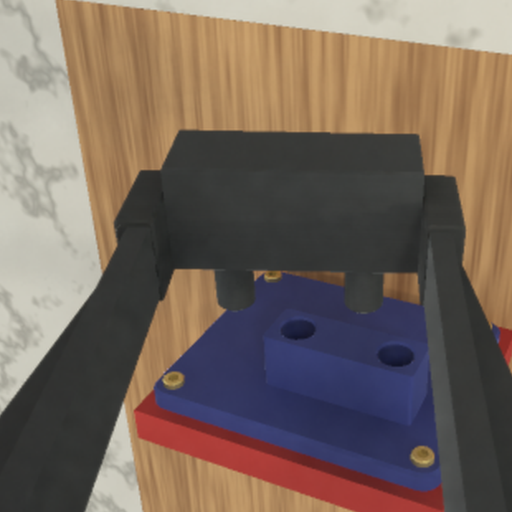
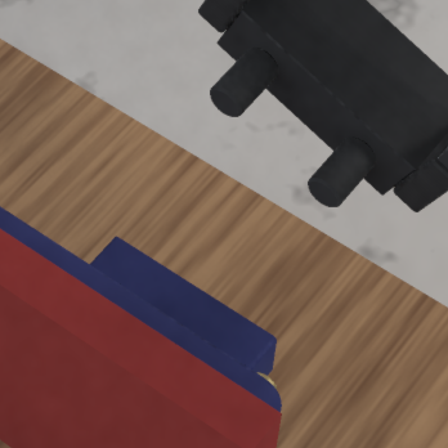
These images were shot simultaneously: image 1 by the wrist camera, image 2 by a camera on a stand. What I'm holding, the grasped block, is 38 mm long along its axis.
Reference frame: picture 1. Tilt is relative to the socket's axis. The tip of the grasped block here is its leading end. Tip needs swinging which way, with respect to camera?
Toward the camera.

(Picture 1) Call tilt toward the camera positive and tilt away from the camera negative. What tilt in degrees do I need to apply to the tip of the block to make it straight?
+3.6°

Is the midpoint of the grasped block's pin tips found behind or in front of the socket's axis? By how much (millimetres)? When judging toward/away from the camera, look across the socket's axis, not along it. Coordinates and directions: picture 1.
22.7 mm in front

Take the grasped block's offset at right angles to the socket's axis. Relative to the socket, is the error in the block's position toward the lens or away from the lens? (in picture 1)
Toward the lens

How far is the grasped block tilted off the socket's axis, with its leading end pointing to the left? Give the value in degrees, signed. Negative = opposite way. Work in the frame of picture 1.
+0.2

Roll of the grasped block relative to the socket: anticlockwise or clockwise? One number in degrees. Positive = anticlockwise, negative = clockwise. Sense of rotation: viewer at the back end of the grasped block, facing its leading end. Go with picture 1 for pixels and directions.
+22.0
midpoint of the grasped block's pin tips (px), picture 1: (300, 302)
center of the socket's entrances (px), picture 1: (345, 340)
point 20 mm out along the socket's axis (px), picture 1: (346, 276)
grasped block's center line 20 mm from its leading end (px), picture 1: (297, 226)
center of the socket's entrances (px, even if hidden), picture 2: (193, 302)
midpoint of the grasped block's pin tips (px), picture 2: (273, 148)
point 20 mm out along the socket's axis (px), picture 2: (246, 241)
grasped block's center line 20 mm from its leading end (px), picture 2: (328, 88)
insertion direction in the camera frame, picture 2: [-0.61, 0.66, -0.44]
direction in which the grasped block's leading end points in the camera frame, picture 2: [-0.64, 0.67, -0.38]
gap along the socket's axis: 28.0 mm
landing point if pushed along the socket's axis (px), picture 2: (194, 236)
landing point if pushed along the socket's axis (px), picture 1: (302, 398)

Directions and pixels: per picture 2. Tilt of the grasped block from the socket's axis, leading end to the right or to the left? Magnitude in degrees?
0.5 degrees left

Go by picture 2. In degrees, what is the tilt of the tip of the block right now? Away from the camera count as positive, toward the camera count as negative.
+3.5°

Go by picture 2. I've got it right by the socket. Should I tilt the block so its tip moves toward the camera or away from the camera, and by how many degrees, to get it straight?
Tip toward the camera, 3.5°
